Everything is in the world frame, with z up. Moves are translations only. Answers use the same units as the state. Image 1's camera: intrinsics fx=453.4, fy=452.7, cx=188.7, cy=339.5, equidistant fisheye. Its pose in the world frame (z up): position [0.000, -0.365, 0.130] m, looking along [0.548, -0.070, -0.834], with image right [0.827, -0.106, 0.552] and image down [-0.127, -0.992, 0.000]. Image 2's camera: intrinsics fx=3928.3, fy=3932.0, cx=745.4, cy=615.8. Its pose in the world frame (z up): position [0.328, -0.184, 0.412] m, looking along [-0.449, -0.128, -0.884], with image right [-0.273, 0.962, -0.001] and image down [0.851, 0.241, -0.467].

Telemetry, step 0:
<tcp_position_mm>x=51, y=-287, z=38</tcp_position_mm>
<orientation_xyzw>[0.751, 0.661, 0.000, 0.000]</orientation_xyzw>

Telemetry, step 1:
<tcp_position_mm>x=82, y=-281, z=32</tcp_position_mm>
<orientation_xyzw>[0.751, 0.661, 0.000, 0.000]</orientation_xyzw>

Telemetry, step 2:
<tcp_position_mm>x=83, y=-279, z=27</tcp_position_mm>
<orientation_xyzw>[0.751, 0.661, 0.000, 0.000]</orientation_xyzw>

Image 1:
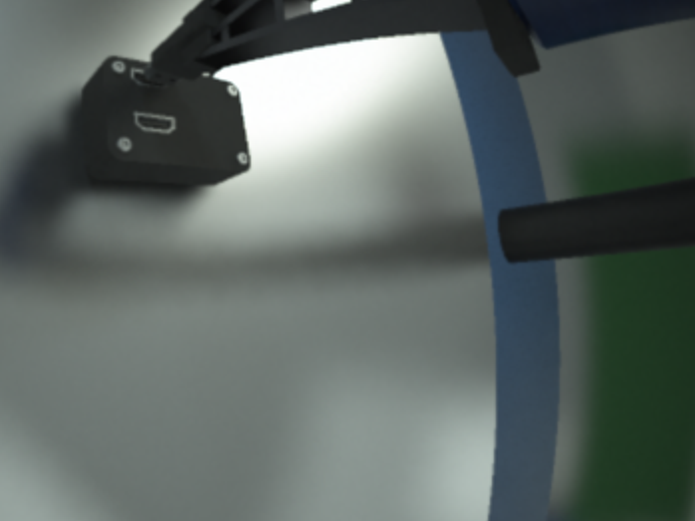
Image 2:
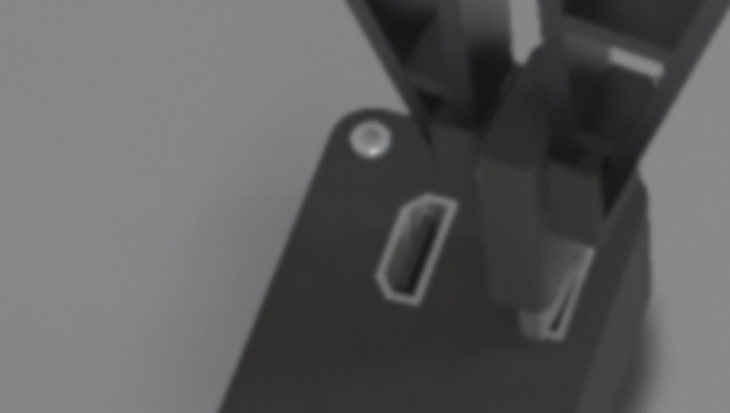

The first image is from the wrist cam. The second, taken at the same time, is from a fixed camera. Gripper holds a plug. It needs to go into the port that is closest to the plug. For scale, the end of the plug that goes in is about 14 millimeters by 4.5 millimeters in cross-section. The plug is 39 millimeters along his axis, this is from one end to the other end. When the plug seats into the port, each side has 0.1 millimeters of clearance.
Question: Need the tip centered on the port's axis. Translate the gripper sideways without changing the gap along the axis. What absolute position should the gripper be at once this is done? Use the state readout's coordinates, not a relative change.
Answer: x=80, y=-279, z=27
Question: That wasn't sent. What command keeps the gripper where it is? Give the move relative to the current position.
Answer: x=0, y=0, z=0
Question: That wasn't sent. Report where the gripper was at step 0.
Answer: x=51, y=-287, z=38
